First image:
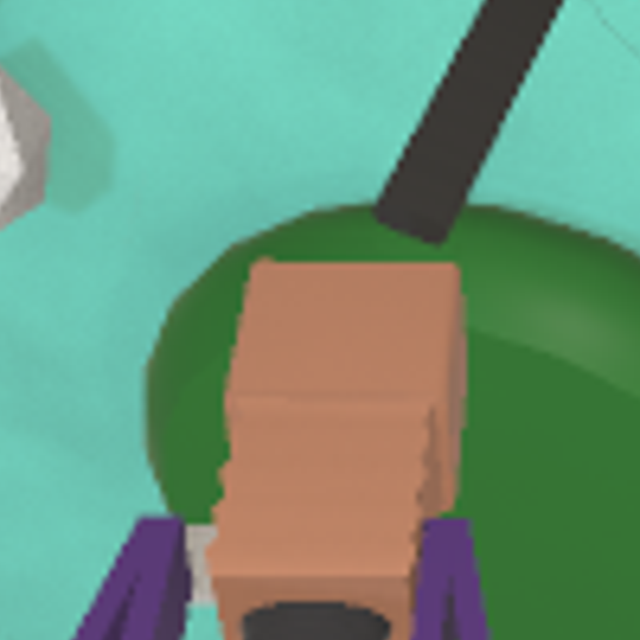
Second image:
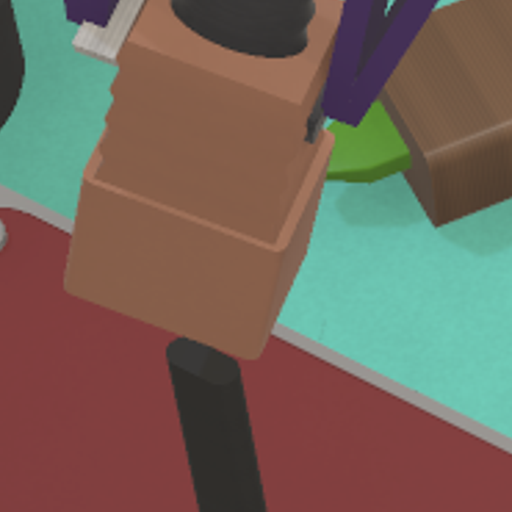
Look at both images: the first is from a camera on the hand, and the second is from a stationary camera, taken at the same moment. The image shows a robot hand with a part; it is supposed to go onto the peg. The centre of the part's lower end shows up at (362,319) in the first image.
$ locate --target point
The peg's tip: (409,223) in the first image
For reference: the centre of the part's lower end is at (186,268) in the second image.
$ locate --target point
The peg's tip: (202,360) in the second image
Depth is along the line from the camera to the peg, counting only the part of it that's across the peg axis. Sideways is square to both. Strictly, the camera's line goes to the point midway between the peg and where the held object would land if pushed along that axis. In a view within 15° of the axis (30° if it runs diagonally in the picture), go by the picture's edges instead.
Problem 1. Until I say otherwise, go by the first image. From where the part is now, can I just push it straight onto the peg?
Not yet. Swing the part's rear end 12 degrees to the left and 7 degrees further from the camera, pivoting on its leading end. Turn it 16 degrees clockwise, as seen from its rear end. Then push it straight on.
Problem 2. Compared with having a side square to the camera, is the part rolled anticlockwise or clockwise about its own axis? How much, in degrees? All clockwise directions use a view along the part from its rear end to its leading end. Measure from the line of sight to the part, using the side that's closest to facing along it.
11 degrees anticlockwise
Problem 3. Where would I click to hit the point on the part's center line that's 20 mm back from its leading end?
(335,499)
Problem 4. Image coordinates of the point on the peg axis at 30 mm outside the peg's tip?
(279,477)
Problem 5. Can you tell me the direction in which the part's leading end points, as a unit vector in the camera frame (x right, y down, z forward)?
[0.00, -0.72, 0.69]
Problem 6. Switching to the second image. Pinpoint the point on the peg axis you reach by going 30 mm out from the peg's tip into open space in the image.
(155,124)
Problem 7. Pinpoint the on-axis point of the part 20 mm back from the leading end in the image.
(218,119)
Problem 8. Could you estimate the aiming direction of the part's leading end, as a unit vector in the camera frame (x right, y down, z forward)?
[-0.22, 0.60, 0.77]
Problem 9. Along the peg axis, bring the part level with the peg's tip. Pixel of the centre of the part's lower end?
(204,360)
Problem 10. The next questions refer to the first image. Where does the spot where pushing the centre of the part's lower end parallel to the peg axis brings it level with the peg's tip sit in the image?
(411,223)
